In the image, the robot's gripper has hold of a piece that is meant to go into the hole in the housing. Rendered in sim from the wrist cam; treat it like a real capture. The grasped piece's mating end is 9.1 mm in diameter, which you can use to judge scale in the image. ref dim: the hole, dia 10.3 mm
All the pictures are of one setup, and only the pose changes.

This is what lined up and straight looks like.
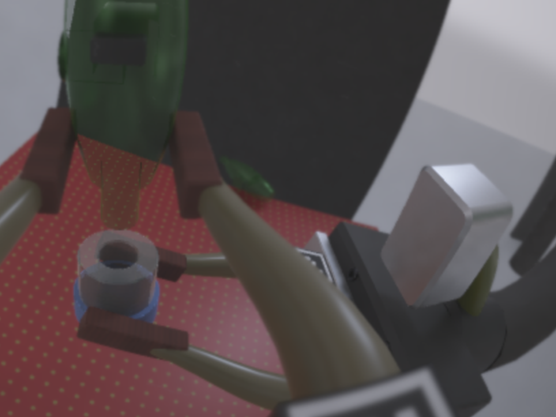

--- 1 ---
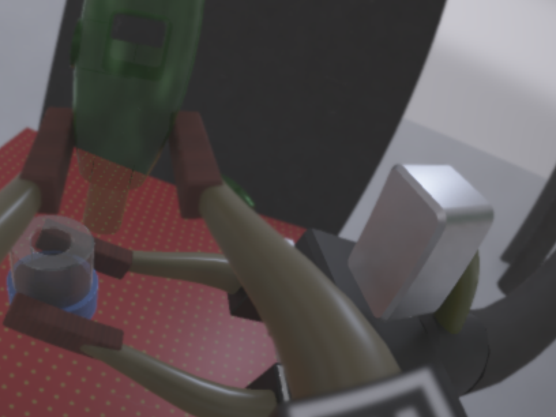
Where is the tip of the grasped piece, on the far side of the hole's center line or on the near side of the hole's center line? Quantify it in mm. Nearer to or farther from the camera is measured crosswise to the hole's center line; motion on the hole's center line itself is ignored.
Near side, 1.3 mm

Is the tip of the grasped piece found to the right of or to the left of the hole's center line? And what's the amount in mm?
Right, 12.0 mm

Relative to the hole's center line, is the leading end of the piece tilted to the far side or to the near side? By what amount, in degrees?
Near side, 6.1 deg

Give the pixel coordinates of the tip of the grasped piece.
(101, 224)

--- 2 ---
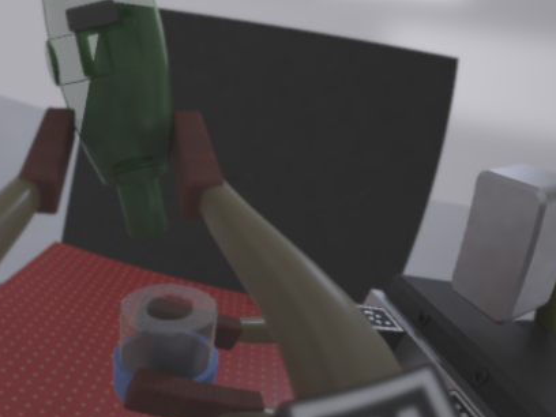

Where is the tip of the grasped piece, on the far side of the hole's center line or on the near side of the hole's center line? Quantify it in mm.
Far side, 8.6 mm

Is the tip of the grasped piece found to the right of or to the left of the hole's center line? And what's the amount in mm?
Left, 5.1 mm

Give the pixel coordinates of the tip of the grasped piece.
(148, 230)

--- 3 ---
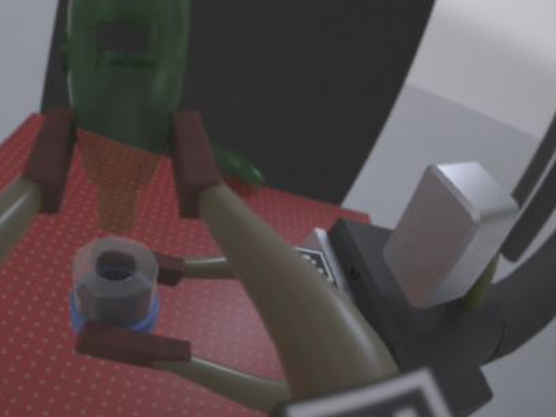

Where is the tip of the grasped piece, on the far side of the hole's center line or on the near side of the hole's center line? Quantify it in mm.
Far side, 3.9 mm

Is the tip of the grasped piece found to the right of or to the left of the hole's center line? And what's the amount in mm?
Left, 0.2 mm

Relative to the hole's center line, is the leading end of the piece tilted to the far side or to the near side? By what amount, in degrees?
Near side, 7.2 deg

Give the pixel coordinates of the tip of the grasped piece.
(116, 223)

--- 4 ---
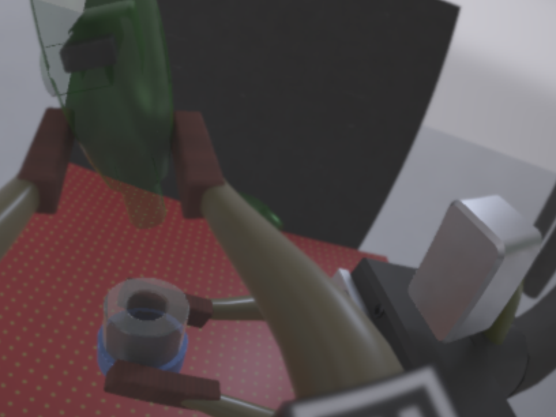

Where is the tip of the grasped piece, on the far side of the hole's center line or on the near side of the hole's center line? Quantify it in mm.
Far side, 11.0 mm

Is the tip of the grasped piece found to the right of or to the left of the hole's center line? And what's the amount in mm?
Left, 1.6 mm

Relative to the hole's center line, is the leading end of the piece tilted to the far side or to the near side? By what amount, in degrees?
Far side, 5.4 deg

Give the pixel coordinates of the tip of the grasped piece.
(148, 217)

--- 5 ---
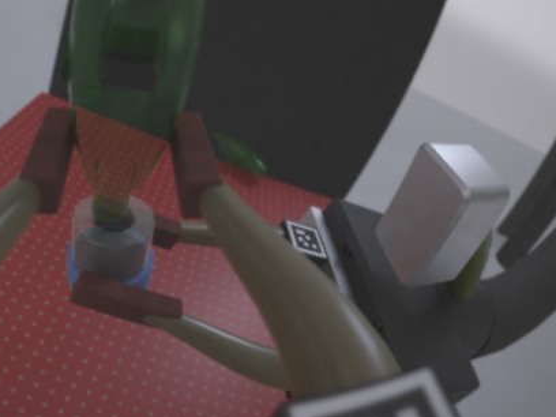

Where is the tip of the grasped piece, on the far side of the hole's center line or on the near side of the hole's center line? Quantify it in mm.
Near side, 0.7 mm

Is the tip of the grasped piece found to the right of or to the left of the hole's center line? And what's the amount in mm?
Left, 1.3 mm

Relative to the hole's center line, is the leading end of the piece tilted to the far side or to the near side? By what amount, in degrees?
Far side, 4.9 deg

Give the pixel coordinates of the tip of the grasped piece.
(109, 210)

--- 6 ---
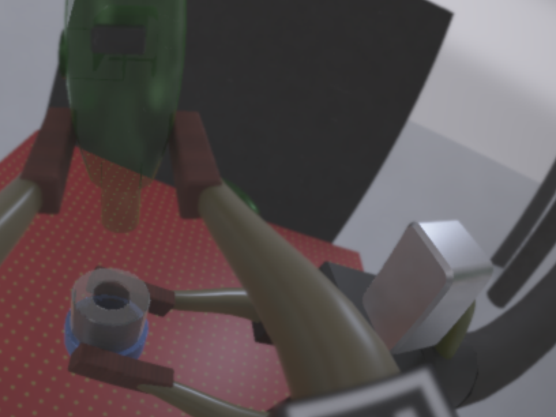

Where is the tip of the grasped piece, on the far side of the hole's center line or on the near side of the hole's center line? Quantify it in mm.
Far side, 2.8 mm

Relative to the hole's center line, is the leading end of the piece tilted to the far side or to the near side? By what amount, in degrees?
Near side, 3.7 deg

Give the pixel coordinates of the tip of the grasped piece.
(120, 222)
